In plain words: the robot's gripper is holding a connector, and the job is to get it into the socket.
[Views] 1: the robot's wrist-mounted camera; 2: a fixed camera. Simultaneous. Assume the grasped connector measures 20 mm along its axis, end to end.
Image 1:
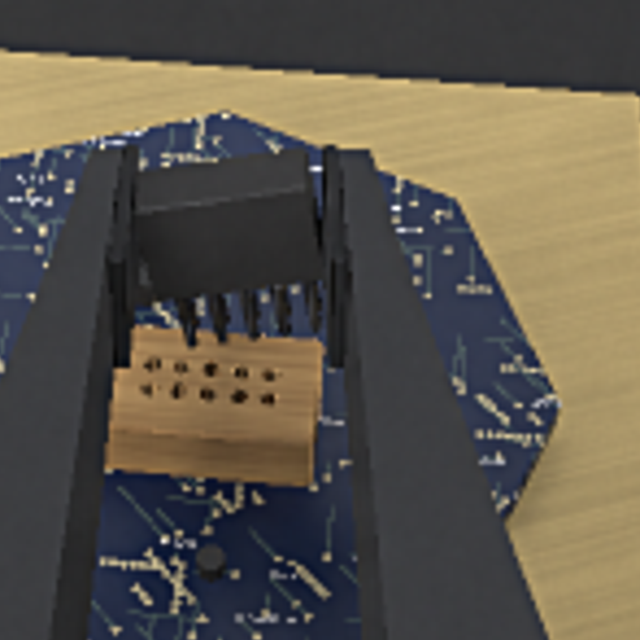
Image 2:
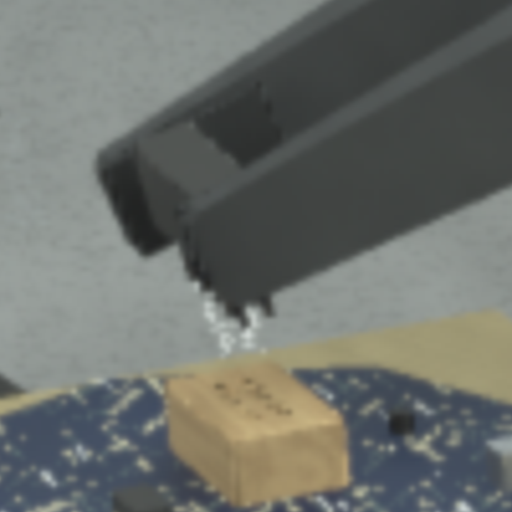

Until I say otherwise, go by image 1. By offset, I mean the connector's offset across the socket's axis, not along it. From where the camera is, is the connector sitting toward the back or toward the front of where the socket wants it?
front
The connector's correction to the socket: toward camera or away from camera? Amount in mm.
Away from camera, 1 mm.
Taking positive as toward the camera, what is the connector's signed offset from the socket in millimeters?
+1 mm
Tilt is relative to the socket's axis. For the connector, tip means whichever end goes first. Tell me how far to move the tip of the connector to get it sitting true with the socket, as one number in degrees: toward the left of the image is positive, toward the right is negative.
10°
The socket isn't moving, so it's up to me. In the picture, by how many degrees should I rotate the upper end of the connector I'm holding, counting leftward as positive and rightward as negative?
-10°
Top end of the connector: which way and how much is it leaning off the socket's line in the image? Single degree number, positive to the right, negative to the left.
-10°
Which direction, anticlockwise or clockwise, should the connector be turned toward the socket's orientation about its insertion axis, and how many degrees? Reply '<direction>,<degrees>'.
clockwise,6
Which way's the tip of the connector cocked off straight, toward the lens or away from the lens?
Toward
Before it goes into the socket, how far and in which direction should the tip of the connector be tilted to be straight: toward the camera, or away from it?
14° away from the camera
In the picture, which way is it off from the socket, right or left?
right
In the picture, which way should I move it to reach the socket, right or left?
left
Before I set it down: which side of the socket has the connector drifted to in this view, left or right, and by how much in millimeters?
Right, 5 millimeters
